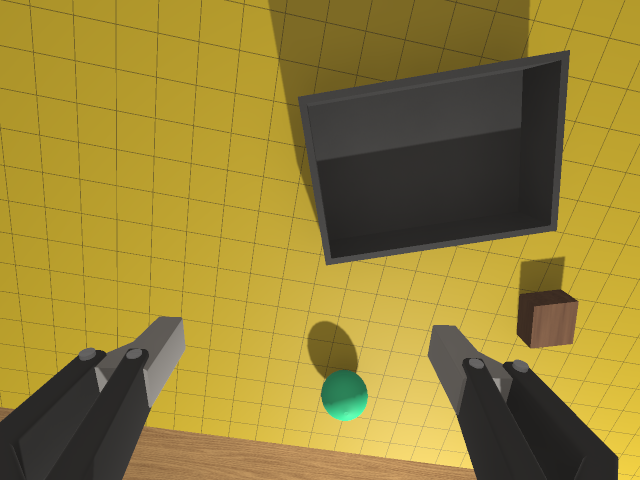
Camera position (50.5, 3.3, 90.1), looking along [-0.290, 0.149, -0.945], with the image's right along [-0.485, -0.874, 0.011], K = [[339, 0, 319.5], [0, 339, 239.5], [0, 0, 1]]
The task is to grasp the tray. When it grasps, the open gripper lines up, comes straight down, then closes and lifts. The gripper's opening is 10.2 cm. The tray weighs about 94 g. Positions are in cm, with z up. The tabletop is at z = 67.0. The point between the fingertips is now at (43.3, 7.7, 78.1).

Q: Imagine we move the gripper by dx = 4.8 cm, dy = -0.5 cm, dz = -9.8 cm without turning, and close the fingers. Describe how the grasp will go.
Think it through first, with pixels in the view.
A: Open fingertips: (201, 185) and (359, 191)
Their height above the table: 1.3 cm
Way in: clear.
The fingers overlap it by 2.5 cm from their tips.
Width at the pads: 0.5 cm
Once gripped, the pads press on it head-on.
Weight: about 94 g
Center of mass: (423, 163), 6.9 cm horizontally from the middle of where it's gripped
The pads can hold that.
Answer: It's held firmly, and lifts cleanly.

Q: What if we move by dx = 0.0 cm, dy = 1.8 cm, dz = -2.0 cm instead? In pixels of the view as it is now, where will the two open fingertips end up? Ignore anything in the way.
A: (167, 325) and (381, 332)

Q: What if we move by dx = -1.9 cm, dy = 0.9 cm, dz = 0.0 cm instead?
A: (193, 376) and (427, 382)
